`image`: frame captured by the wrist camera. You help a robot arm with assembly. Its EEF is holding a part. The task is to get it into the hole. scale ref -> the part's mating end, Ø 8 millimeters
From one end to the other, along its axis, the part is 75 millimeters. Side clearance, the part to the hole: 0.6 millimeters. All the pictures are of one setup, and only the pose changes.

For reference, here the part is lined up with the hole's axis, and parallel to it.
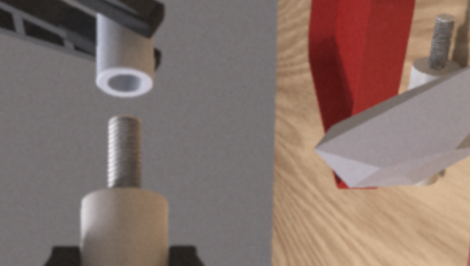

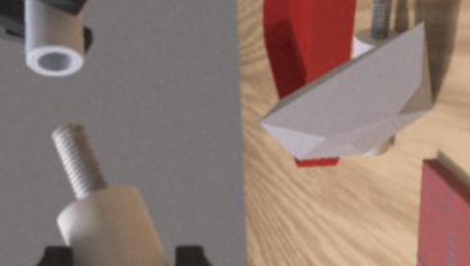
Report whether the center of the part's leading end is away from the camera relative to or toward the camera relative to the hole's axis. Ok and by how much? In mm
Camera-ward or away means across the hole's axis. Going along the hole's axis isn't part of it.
0.6 mm toward
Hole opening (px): (55, 62)

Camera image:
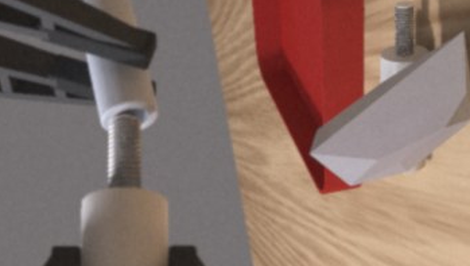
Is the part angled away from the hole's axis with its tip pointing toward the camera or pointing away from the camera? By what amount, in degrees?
3° toward
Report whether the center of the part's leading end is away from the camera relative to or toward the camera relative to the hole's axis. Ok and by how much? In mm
0.5 mm toward
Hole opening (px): (130, 118)

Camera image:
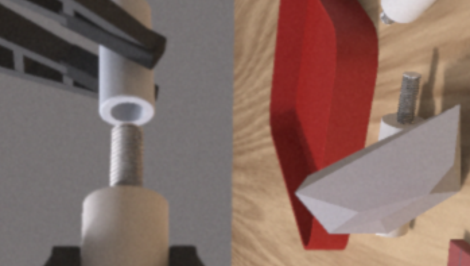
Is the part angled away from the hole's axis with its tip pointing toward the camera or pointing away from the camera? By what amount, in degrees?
1° away
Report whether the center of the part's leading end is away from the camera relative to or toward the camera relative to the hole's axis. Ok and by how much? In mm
4.4 mm toward
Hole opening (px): (127, 112)

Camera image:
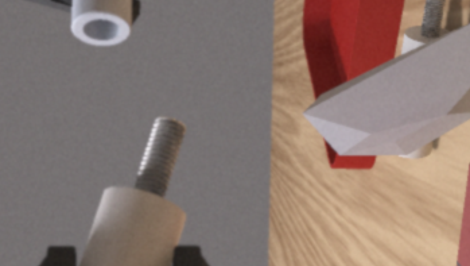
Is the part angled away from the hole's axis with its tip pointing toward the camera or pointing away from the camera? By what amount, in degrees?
4° toward
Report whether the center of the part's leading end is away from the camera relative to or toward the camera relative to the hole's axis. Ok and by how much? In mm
8.6 mm away
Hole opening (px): (101, 30)

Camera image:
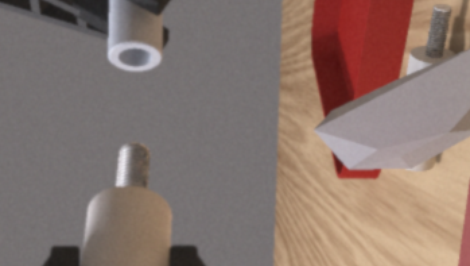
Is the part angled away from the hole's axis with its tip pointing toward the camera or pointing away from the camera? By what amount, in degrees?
21° away
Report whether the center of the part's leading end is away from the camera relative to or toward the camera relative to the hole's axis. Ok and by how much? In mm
4.6 mm away
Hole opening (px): (135, 57)

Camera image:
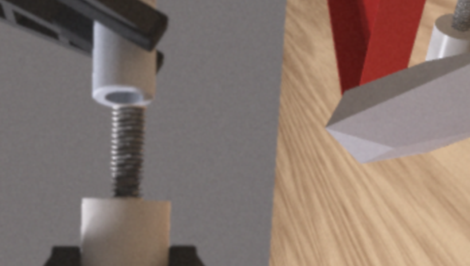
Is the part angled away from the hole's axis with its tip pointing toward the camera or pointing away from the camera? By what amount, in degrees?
12° toward
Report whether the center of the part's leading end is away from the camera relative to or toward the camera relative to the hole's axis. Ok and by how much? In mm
0.1 mm toward
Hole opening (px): (123, 97)

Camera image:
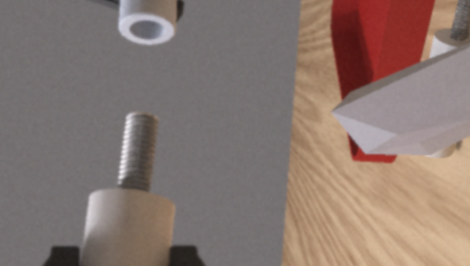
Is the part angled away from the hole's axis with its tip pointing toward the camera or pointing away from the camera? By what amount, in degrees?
3° toward
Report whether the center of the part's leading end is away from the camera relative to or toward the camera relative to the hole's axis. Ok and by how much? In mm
0.4 mm away
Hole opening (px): (147, 30)
